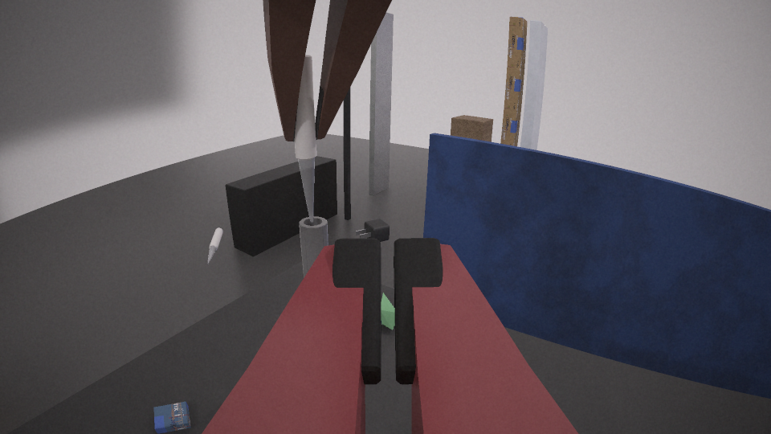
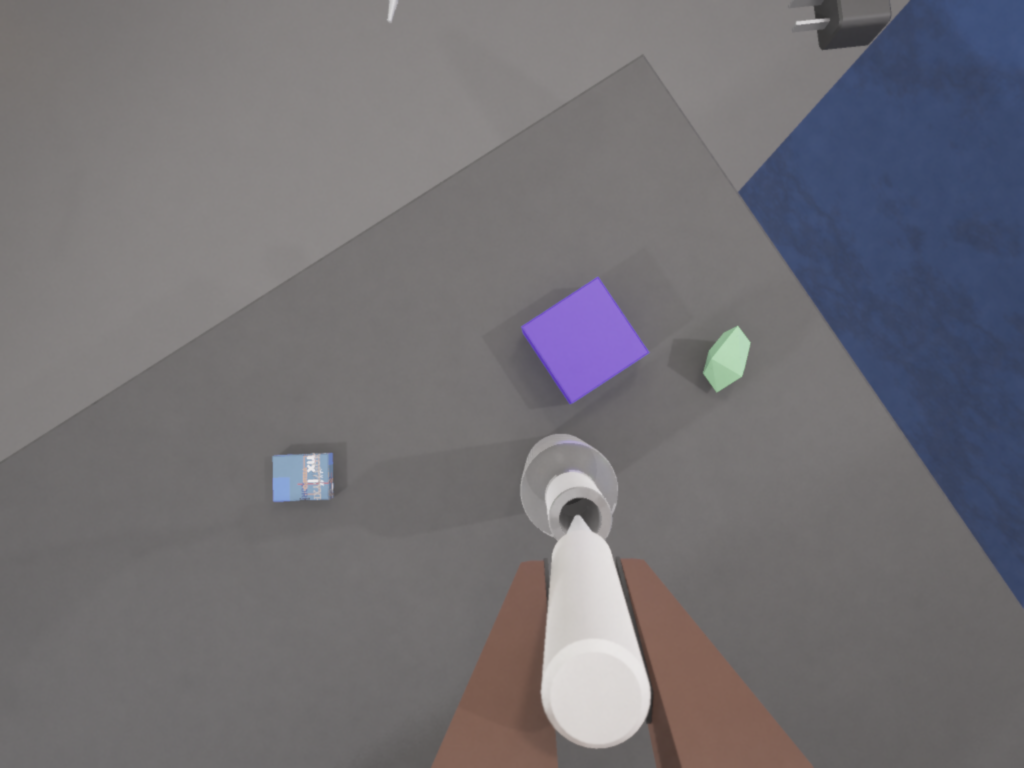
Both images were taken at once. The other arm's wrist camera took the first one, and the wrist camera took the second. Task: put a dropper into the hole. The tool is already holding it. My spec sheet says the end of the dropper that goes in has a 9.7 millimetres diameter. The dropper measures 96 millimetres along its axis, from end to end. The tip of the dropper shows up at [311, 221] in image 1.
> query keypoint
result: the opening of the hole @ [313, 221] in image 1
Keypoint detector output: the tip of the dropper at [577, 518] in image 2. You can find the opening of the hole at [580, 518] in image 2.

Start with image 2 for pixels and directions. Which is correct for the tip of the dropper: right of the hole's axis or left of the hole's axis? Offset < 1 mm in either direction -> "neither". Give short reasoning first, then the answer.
Leading end at [577, 518], hole at [580, 518]
Gap along the axis ≈ 0.2 mm
Pushed straight in, it lands at [577, 518]
Its miss has a component of 2.7 px left
Scale that way ≈ 3.77 px/mm
Offset = 2.7 / 3.77 = 0.7 mm
Final answer: neither
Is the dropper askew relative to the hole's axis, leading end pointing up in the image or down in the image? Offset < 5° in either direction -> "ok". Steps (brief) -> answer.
Leading end at [577, 518]
50 mm back along its center line: [583, 573]
If it were straight, that would be at [594, 565]
The difference has a component of 8.6 px down in the image
At about 5.52 px/mm, that's 8.6 / 5.52 = 1.6 mm
Its back end leans asin(1.6 / 50) = 2° that way, so its leading end points up in the image
Final answer: ok
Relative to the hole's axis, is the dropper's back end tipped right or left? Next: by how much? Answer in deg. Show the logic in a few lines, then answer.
Leading end at [577, 518]
50 mm back along its center line: [583, 573]
If it were straight, that would be at [594, 565]
The difference has a component of 11.5 px left
At about 5.44 px/mm, that's 11.5 / 5.44 = 2.1 mm
Its back end leans asin(2.1 / 50) = 2° that way, so its leading end points right
Final answer: 2° left
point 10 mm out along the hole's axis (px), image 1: [312, 206]
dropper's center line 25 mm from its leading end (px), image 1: [308, 182]
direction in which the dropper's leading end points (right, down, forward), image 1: [0.00, 0.90, 0.43]
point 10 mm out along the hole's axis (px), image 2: [583, 525]
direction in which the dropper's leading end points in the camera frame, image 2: [0.07, 0.03, 1.00]
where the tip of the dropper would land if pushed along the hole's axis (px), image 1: [311, 221]
